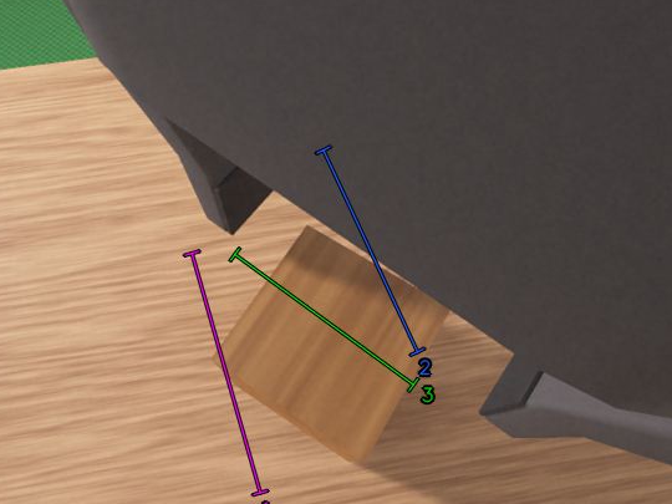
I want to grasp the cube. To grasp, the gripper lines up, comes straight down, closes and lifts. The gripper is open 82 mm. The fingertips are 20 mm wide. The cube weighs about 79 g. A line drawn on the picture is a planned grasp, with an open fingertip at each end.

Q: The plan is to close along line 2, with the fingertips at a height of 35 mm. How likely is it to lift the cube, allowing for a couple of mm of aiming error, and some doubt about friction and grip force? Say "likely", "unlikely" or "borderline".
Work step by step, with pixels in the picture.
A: Open fingertips: [323, 150] and [417, 351]
Way in: a finger hits the cube at [433, 340].
Answer: unlikely
